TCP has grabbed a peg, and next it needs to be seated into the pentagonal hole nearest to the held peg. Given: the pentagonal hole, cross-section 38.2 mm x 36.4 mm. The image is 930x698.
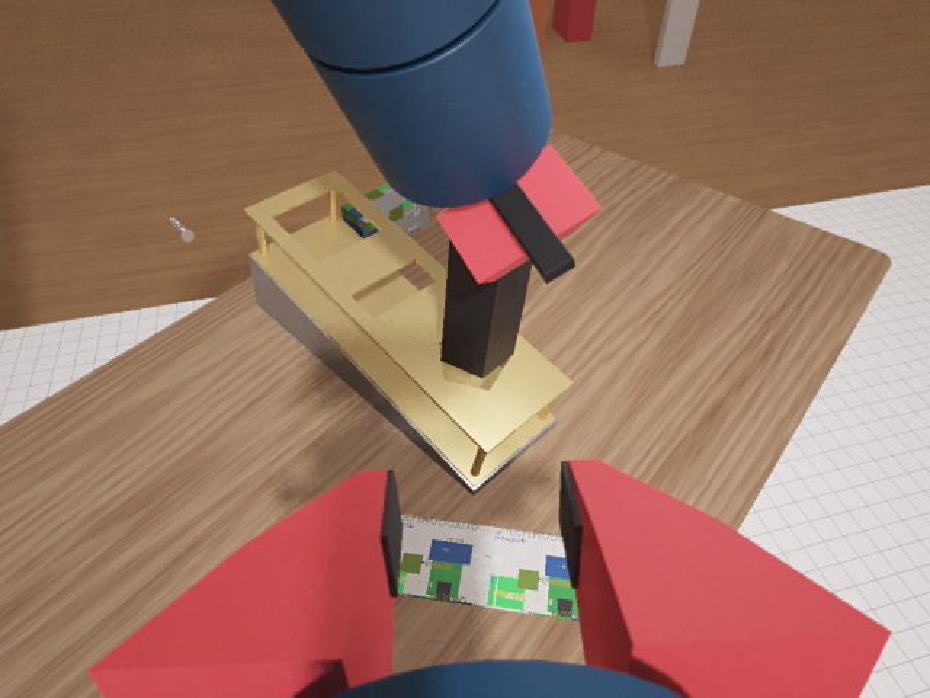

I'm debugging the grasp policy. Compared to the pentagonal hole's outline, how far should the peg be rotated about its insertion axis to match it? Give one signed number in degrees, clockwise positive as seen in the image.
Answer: -16°
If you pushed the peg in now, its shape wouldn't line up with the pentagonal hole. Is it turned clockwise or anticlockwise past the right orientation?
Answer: It's turned clockwise past it.
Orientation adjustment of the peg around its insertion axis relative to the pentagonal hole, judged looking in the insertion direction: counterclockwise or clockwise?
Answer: counterclockwise
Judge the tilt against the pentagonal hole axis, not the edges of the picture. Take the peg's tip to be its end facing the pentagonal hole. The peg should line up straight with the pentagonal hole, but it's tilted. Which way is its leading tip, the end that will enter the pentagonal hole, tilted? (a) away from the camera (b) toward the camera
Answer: b
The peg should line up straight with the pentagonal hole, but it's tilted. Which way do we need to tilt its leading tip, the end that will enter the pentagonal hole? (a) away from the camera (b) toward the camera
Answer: a
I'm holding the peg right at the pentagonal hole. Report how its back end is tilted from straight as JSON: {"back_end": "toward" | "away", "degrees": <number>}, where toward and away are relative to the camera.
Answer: {"back_end": "away", "degrees": 3}
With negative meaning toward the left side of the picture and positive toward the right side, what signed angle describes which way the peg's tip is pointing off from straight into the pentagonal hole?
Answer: +5°
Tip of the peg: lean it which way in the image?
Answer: Left
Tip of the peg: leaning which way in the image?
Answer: Right
